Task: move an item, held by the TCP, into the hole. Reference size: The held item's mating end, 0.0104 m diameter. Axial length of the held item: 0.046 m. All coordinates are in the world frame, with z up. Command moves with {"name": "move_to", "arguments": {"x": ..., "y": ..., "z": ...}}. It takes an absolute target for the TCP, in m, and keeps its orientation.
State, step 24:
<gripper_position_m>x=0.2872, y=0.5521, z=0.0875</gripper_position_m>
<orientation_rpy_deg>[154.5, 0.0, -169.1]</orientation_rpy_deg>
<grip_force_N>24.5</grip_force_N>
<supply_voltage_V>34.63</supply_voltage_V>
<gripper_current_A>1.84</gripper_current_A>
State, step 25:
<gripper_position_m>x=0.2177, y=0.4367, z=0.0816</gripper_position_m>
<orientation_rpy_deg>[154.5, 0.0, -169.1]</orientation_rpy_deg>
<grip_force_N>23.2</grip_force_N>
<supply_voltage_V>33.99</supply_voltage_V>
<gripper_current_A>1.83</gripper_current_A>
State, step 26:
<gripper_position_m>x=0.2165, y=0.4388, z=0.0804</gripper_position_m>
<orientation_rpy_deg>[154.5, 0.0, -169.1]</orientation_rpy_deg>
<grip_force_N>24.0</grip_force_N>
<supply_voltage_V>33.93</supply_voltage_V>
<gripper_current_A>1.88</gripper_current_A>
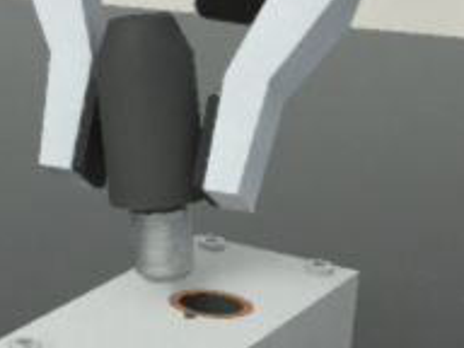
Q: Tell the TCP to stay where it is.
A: {"name": "move_to", "arguments": {"x": 0.2165, "y": 0.4388, "z": 0.0804}}
